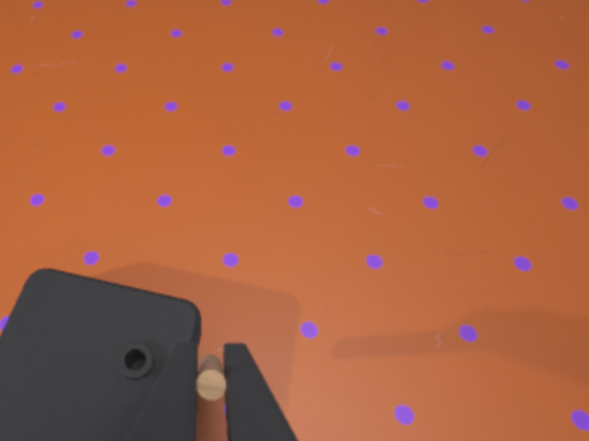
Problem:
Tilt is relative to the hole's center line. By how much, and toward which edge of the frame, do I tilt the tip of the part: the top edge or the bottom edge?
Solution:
20° toward the bottom edge
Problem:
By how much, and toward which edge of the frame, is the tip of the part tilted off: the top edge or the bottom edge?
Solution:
20° toward the top edge
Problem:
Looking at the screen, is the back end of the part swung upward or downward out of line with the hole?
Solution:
downward
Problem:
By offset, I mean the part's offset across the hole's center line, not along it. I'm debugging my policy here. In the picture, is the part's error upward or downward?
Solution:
Downward
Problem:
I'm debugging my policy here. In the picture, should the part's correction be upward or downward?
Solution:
Upward
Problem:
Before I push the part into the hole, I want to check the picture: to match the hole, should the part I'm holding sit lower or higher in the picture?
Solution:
higher
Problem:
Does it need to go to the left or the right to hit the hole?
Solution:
left
